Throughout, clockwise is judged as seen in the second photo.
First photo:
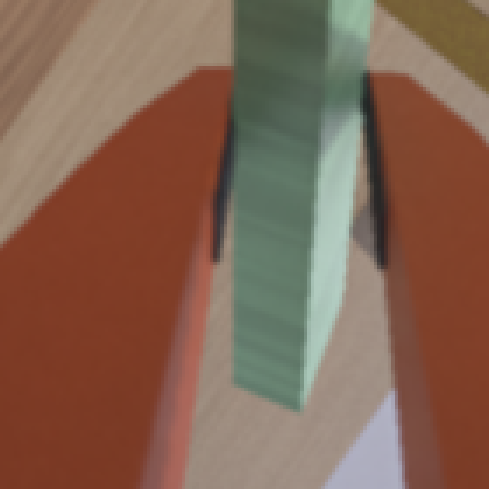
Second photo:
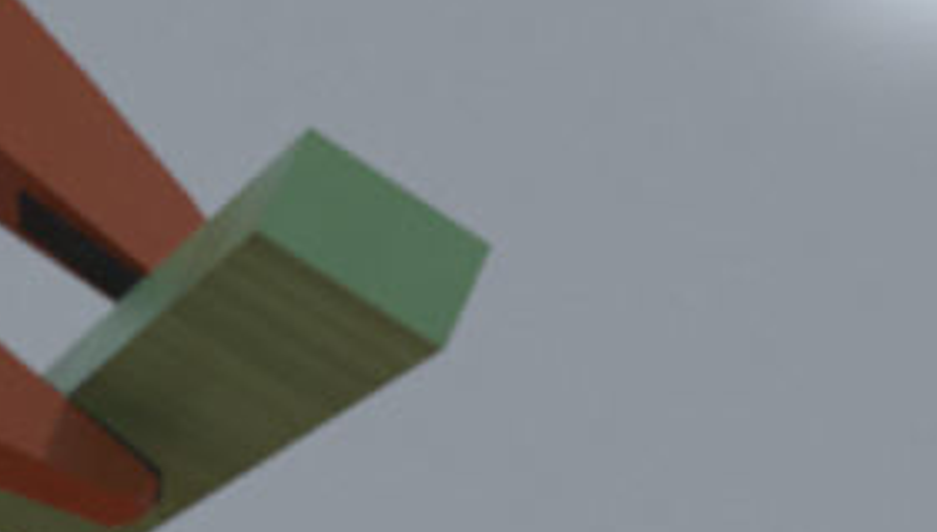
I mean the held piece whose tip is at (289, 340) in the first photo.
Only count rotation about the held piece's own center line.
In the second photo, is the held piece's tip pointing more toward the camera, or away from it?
Toward
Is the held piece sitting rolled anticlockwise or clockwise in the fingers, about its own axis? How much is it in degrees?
Anticlockwise, 19 degrees
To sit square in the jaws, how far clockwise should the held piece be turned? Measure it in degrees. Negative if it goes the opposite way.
19
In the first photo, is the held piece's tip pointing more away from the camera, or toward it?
Away
